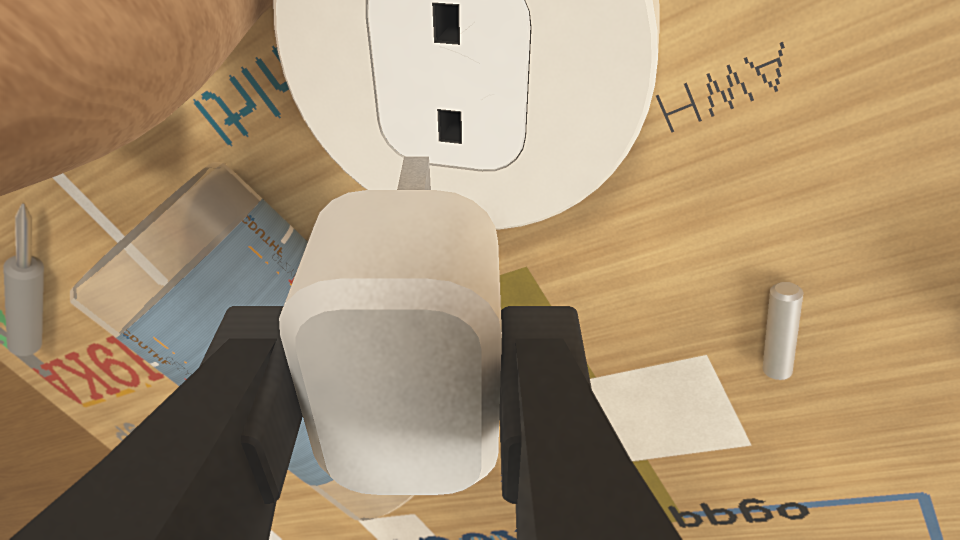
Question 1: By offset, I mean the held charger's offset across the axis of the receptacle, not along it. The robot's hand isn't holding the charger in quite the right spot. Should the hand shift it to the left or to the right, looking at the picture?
It should shift it to the left.
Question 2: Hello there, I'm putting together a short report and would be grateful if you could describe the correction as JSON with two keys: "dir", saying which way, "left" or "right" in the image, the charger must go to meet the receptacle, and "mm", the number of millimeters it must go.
{"dir": "left", "mm": 5.5}
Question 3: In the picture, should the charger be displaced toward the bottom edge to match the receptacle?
No
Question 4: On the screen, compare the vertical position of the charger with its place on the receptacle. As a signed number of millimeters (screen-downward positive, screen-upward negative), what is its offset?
+12.3 mm
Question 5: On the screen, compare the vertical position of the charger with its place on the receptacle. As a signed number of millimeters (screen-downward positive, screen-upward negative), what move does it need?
-12.3 mm
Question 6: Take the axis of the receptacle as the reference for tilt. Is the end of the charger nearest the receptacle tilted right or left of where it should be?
left
